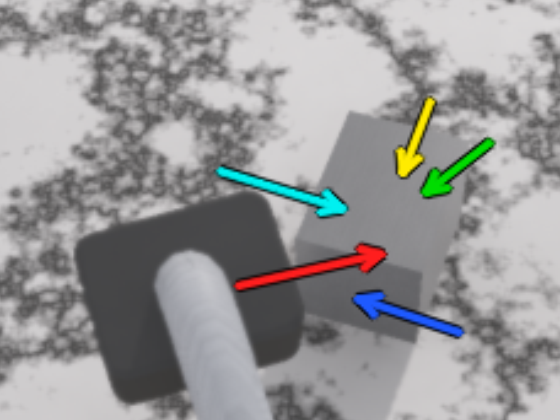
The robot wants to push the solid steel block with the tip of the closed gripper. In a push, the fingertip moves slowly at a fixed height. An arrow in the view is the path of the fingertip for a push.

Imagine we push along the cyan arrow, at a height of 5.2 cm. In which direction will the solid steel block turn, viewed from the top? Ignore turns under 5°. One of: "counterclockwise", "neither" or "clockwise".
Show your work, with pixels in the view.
The push goes from (220, 171) to (342, 208).
In the view, it goes mostly right.
The center of mass is at (382, 226). Projected to the push's height, it's at (384, 194).
The push's line passes below the center of mass.
Pushing right, below the center of mass, turns it counterclockwise.
Answer: counterclockwise
